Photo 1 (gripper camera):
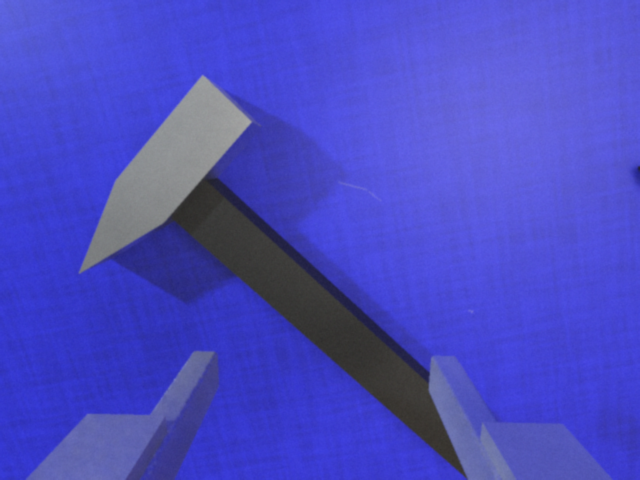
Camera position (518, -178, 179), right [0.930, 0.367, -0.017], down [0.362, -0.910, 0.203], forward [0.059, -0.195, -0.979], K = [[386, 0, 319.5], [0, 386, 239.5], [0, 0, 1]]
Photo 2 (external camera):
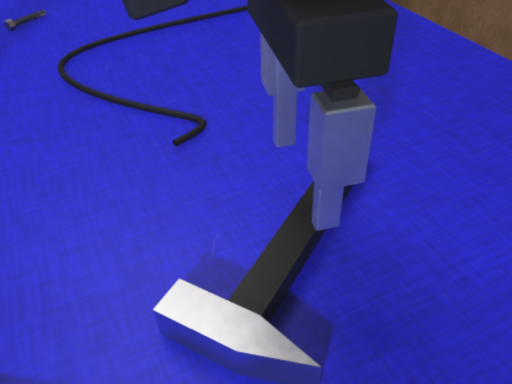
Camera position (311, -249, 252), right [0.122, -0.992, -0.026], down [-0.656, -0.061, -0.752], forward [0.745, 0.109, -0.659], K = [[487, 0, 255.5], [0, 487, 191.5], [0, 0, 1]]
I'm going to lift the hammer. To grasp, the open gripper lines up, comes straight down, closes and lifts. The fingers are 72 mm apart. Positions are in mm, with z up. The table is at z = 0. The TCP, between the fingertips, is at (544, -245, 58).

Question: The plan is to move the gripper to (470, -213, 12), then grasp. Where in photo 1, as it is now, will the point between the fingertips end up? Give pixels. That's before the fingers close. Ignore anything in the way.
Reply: (192, 194)

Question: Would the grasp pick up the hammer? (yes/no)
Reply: yes

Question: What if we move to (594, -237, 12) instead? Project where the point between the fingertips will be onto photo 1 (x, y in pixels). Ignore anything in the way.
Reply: (431, 341)

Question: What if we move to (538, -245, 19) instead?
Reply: (311, 318)
